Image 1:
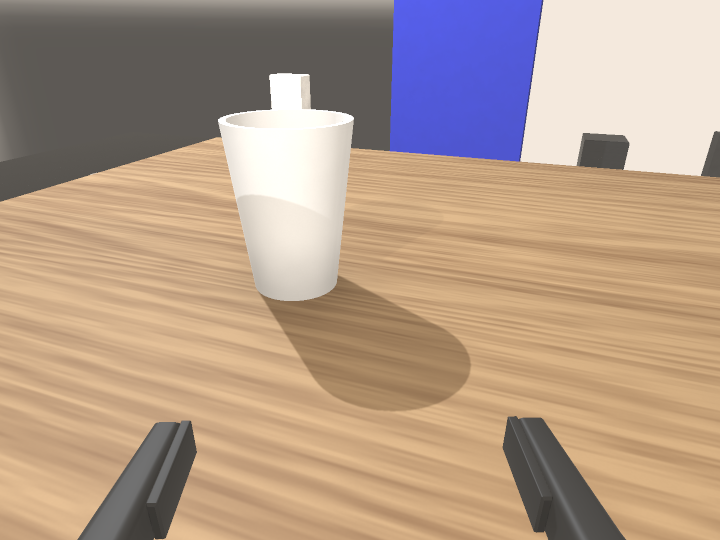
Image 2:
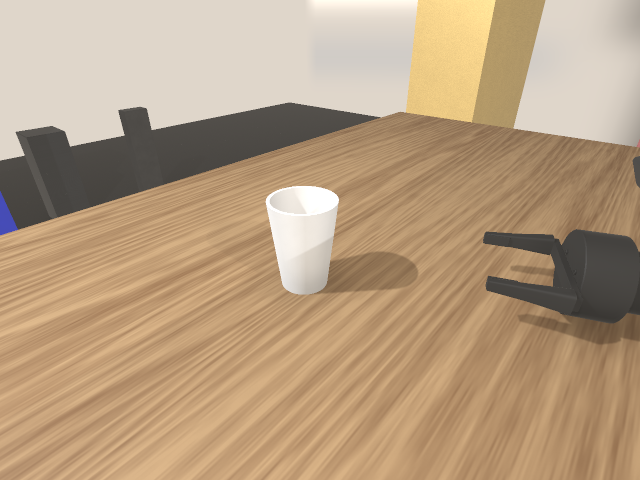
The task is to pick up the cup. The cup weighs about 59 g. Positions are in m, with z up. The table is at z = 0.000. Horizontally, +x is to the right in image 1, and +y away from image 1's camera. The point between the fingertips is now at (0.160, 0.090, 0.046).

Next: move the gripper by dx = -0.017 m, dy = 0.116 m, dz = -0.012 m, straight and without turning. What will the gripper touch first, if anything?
The table

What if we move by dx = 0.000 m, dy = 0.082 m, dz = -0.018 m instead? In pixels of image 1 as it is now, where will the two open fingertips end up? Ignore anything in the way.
(261, 322) and (446, 320)

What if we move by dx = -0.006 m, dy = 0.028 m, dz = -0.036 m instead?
(217, 456) and (450, 453)

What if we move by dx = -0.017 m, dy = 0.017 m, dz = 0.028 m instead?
(132, 300) and (434, 298)
